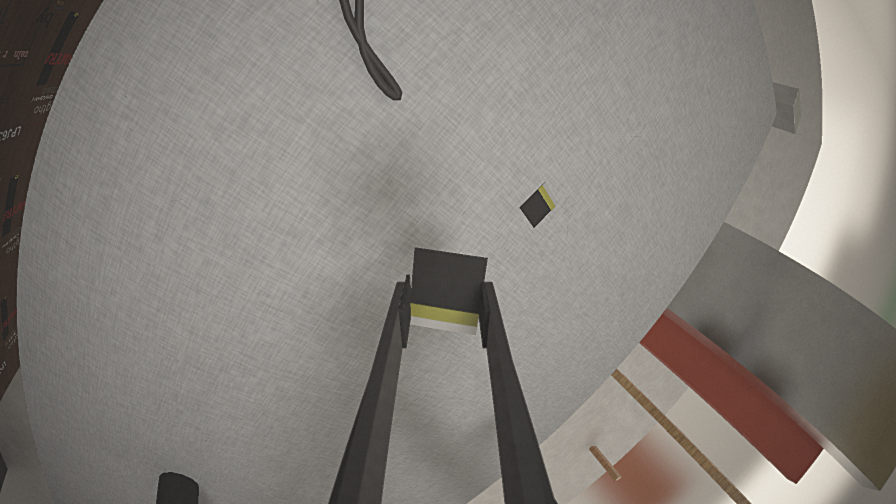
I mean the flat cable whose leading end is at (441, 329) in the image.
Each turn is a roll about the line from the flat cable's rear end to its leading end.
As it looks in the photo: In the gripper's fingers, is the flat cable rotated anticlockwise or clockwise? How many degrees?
clockwise, 8 deg
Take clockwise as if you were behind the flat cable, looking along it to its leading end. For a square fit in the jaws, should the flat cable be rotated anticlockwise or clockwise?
anticlockwise
